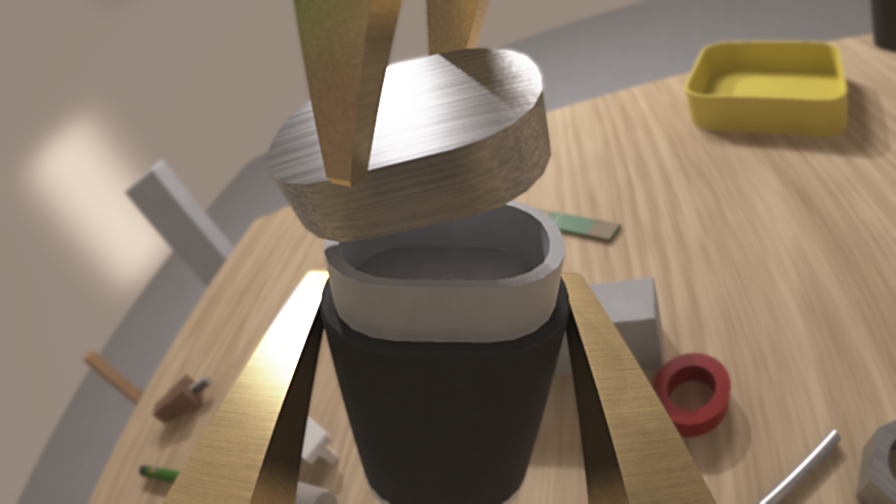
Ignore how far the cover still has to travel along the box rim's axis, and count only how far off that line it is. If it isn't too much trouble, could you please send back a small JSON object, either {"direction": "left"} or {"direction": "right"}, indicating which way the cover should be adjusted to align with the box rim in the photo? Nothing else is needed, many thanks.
{"direction": "right"}

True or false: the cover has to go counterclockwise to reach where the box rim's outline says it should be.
False.

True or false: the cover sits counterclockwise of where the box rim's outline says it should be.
True.

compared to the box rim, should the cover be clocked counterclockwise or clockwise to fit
clockwise

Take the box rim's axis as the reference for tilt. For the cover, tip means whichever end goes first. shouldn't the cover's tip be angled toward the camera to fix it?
yes

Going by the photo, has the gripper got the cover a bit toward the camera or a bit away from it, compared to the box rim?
A bit away from the camera, 5 mm.

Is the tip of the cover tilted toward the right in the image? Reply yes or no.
yes

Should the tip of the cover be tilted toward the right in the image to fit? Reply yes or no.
no

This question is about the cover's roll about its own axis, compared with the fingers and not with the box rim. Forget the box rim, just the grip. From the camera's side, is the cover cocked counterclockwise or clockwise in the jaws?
counterclockwise

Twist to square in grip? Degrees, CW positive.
+15°
